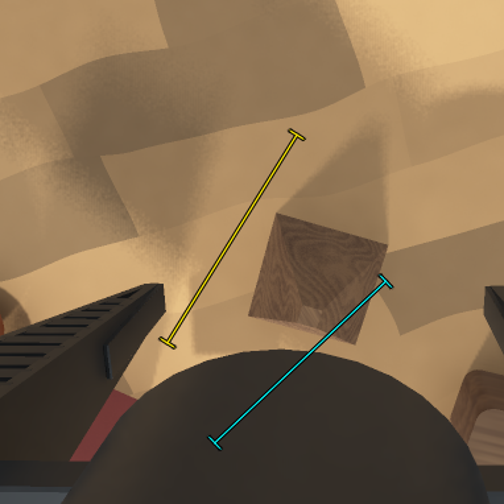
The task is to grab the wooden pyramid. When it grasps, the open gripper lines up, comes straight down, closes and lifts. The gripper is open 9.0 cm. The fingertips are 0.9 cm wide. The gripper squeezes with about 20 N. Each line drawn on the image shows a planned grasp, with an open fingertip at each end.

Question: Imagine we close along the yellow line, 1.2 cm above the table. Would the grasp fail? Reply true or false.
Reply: true
